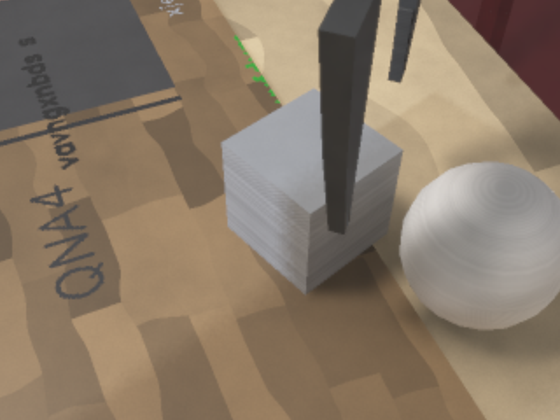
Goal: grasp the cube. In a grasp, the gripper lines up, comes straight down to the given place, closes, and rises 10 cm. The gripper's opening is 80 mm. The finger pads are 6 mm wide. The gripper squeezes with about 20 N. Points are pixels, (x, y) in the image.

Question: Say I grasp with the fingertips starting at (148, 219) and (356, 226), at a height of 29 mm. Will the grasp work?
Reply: No
